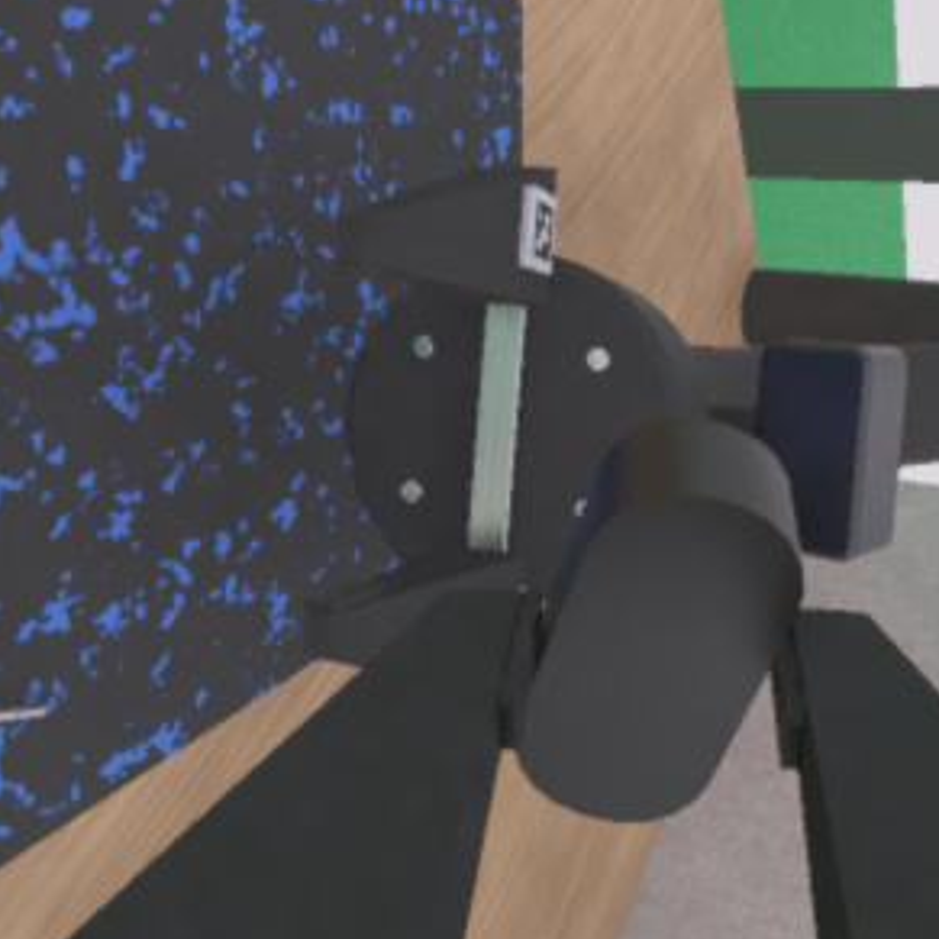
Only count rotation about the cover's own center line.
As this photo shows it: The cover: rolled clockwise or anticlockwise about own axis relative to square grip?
clockwise
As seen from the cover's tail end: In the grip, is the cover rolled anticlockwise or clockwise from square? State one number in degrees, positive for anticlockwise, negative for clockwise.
-18
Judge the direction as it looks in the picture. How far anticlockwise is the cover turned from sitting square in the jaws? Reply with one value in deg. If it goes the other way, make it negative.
-18
